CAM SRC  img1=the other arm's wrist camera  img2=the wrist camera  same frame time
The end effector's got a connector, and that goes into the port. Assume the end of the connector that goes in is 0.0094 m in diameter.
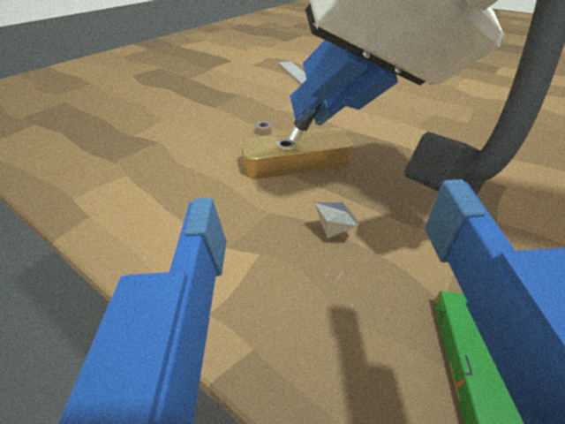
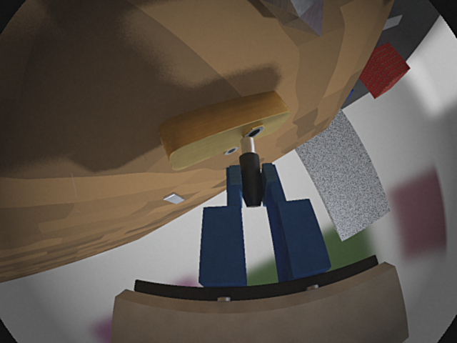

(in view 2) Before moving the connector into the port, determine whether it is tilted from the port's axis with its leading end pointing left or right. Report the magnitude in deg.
right, 21°

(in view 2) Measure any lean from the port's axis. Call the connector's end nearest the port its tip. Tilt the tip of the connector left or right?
Left

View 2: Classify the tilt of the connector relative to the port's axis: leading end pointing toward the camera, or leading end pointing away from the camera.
away

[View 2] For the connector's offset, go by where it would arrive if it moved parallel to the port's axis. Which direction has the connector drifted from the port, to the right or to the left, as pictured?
It has drifted to the left.
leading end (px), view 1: (293, 140)
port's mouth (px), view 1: (285, 143)
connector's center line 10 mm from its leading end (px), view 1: (298, 130)
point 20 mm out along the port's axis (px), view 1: (285, 122)
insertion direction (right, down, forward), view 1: [-0.01, 0.72, 0.69]
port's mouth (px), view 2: (254, 133)
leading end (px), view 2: (246, 138)
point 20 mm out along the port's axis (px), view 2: (268, 157)
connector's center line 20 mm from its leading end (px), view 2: (249, 165)
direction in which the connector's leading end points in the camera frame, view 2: [-0.05, -0.95, 0.30]
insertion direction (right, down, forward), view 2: [-0.46, -0.87, 0.16]
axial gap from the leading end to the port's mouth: 1.5 mm
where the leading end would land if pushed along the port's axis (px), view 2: (245, 136)
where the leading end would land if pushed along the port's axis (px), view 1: (292, 142)

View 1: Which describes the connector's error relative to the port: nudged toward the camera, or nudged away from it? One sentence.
It's nudged away from the camera.

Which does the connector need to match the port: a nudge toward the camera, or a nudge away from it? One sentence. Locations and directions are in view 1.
It needs a nudge toward the camera.

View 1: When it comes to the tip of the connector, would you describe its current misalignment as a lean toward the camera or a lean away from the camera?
Toward
